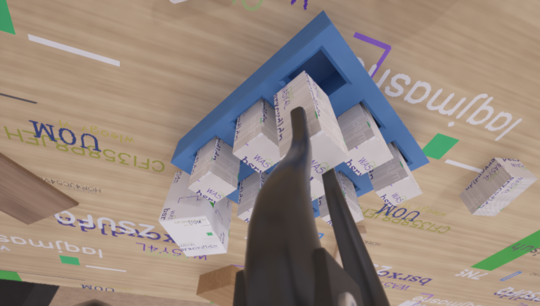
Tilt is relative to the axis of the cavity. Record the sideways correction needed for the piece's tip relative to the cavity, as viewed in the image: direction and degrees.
Right, 2°
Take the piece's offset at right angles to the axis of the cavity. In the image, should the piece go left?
No
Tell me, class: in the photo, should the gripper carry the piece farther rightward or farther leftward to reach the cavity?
It should carry it farther rightward.
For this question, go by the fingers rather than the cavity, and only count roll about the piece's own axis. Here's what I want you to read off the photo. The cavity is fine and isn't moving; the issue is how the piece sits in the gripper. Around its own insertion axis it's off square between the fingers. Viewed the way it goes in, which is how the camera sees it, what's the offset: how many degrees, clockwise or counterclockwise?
12 degrees counterclockwise
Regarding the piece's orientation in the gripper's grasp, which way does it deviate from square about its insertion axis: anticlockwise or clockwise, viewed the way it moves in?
Anticlockwise
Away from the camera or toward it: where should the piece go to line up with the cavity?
Toward it
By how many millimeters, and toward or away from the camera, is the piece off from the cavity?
3.9 mm away from the camera.
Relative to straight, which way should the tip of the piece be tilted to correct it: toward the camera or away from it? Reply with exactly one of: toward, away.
away
